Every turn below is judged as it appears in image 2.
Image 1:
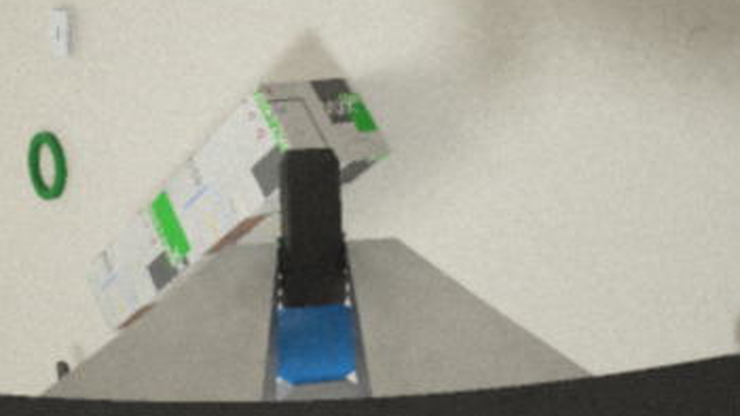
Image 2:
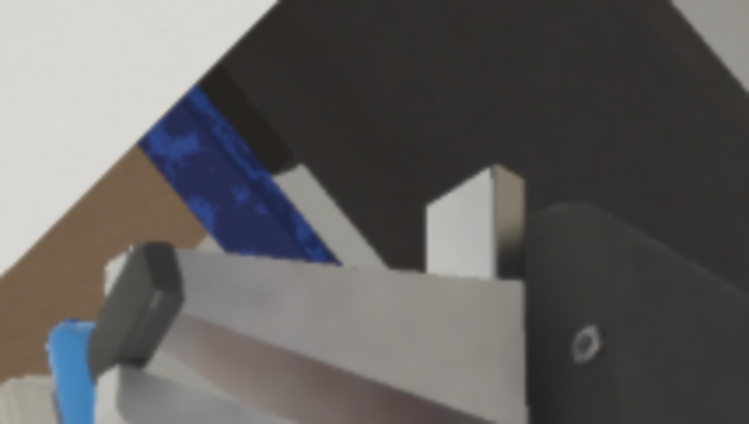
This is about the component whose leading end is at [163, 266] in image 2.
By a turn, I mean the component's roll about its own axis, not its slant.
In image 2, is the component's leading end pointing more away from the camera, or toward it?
Toward

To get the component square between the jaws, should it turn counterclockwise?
No

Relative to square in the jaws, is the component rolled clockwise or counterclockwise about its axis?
Counterclockwise
